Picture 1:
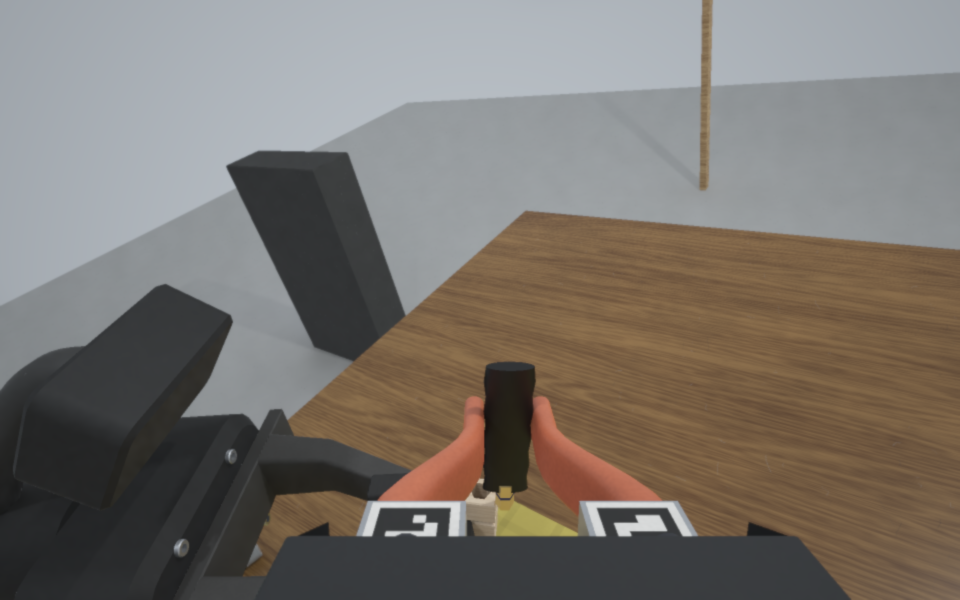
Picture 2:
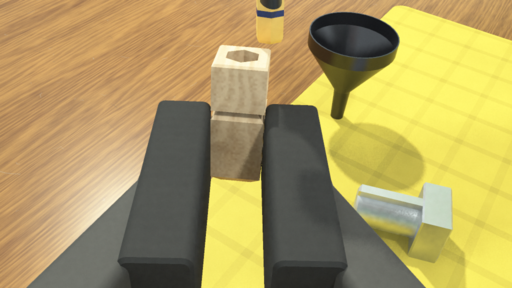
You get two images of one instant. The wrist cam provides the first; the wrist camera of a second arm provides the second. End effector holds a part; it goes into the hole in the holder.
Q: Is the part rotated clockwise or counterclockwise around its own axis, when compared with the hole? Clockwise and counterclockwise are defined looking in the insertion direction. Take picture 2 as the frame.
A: Counterclockwise
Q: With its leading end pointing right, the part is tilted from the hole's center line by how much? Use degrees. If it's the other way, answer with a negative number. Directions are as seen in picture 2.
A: 3
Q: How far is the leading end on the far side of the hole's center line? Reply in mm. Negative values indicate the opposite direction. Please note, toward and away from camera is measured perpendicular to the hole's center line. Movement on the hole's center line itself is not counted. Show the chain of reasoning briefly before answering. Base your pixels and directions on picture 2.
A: Picture 2: leading end at (269, 40), hole at (242, 55)
Picture 1: leading end at (504, 504), hole at (480, 490)
Let g be the gap along the axis, d the offset away from picture 2's camera, and s the offset to the right in picture 2
s ≈ 4.6 mm
In picture 2 it looks 3.1 mm out along the axis: 0.94 g + 0.35 d - 0.01 s = 3.1
In picture 1 it looks 7.1 mm across the axis (right is positive): 1.0 d - 0.08 s = 7.1
Solving: g = 0.6 mm, d = 7.5 mm
=> 7.5
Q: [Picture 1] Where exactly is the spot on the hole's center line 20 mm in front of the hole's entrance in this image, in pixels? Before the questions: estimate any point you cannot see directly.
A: (480, 446)
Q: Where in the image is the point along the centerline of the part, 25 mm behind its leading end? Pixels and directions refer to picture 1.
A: (507, 444)
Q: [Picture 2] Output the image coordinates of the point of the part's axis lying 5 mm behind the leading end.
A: (269, 13)
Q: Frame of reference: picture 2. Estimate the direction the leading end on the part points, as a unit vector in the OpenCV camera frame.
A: [0.00, 0.86, 0.51]
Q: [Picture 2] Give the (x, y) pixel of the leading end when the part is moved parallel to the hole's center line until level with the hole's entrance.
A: (269, 43)
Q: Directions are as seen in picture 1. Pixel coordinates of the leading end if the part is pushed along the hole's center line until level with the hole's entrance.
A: (504, 505)
